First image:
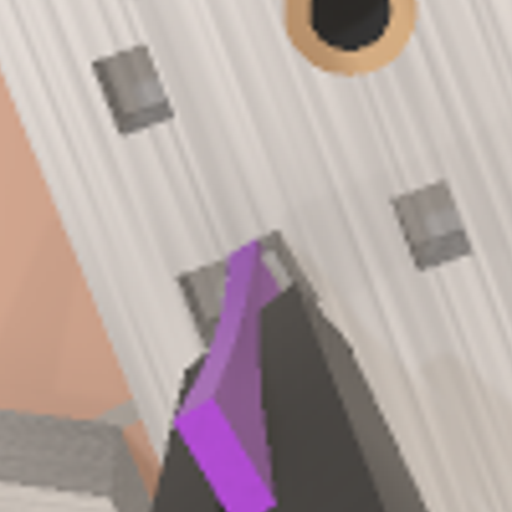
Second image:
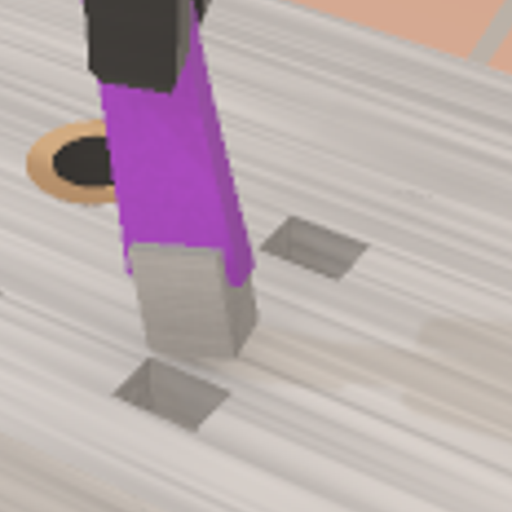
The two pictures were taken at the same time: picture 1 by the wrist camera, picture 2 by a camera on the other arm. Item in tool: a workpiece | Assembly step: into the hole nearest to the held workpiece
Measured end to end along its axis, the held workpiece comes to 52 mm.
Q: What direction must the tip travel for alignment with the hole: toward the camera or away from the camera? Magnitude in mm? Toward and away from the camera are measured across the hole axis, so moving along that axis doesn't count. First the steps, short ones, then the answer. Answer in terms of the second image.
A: The second image: tip at [204, 337], hole at [171, 393]
The first image: tip at [274, 276], hole at [217, 302]
Let g be the gap along the axis, d the offset away from the second image's camera, and s the offset to the right in the second image
s ≈ 2.3 mm
In the second image it looks 4.0 mm out along the axis: 0.74 g + 0.68 d - 0.01 s = 4.0
In the first image it looks -2.3 mm out along the axis: 0.4 g - 0.76 d + 0.52 s = -2.3
Solving: g = 0.8 mm, d = 5.0 mm
=> 5.0 mm toward
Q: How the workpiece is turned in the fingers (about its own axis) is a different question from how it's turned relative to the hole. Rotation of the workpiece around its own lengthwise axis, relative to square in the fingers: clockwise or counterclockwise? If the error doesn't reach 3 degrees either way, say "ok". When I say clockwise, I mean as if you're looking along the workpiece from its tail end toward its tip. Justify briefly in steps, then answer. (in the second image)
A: Across its tip, its midline runs from [161, 333] to [247, 342]
Square in the fingers, that would run from [159, 336] to [249, 338]
So it's rolled about 8° clockwise
=> Clockwise
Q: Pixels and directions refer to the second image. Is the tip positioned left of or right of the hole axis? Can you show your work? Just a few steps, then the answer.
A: Tip at [204, 337], hole at [171, 393]
Gap along the axis ≈ 0.8 mm
Pushed straight in, it lands at [204, 346]
Its miss has a component of 32.8 px right
Scale that way ≈ 14.06 px/mm
Offset = 32.8 / 14.06 = 2.3 mm
=> Right
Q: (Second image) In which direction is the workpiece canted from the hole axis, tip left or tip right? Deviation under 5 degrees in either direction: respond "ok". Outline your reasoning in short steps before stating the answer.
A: Tip at [204, 337]
10 mm back along its center line: [181, 222]
If it were straight, that would be at [204, 229]
The difference has a component of 22.8 px left
At about 14.42 px/mm, that's 22.8 / 14.42 = 1.6 mm
Its tail end leans asin(1.6 / 10) = 9° that way, so its tip points right
=> Right
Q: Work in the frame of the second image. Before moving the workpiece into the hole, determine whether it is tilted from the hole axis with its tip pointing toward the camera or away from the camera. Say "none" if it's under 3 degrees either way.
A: Toward
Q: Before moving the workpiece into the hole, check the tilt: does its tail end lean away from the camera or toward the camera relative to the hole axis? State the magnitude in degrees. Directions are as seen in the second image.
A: 6 degrees away
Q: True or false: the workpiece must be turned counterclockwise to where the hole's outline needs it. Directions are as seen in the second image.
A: False
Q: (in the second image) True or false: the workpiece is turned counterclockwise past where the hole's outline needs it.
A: True
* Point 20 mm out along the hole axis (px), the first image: [214, 412]
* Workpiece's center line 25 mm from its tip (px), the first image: [258, 353]
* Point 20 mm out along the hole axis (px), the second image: [169, 168]
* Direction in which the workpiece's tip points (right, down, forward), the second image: [0.22, 0.84, 0.49]
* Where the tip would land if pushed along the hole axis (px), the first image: [274, 272]
